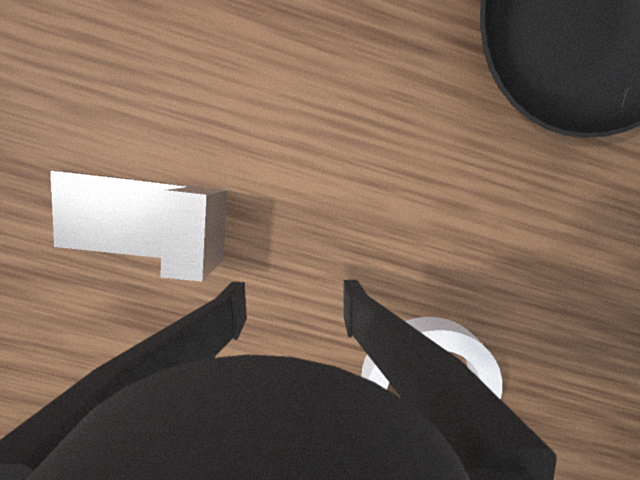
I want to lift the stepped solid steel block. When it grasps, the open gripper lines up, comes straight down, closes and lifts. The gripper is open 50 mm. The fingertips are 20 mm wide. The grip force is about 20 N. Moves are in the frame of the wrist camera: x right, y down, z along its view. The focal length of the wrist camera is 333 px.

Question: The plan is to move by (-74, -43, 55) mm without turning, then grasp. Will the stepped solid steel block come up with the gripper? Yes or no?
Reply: Yes

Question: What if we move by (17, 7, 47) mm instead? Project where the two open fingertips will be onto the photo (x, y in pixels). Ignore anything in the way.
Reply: (288, 297) and (364, 296)

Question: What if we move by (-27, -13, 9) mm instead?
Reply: (199, 273) and (291, 271)

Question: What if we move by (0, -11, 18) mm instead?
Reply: (252, 275) and (341, 273)

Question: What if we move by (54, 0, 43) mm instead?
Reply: (345, 288) and (422, 286)
